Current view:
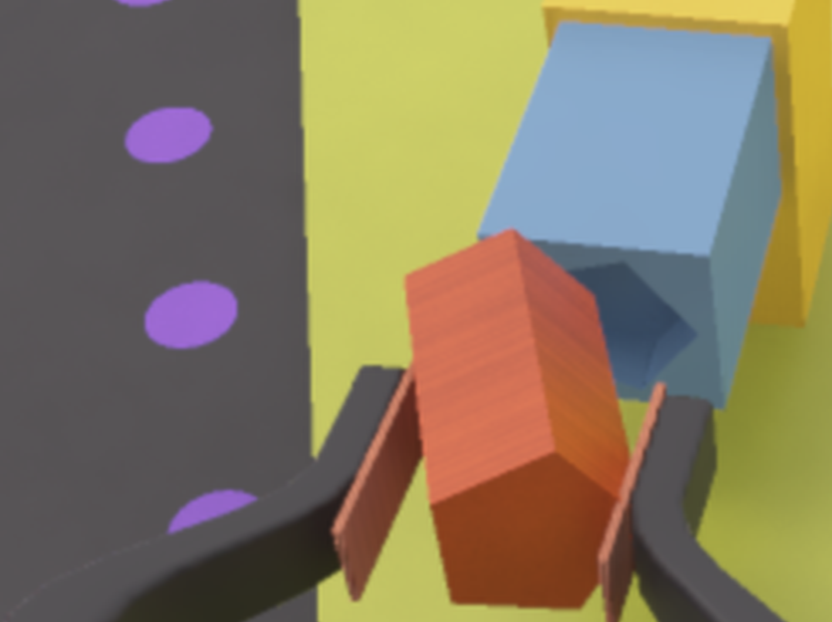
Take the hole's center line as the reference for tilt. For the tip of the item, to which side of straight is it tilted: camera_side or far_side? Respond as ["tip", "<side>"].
["tip", "far_side"]
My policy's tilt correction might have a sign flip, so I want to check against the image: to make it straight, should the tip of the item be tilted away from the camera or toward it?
The tip should be tilted toward the camera.
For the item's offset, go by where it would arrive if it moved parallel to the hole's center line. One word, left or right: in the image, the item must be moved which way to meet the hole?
right
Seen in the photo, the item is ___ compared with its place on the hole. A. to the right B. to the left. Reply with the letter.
B
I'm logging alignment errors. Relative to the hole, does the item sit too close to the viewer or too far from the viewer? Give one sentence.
It sits too close to the viewer.
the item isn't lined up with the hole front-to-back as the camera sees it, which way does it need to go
back, away from the camera
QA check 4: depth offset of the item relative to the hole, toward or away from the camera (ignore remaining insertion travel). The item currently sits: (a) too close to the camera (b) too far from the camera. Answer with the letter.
a
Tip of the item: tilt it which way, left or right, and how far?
17° to the right
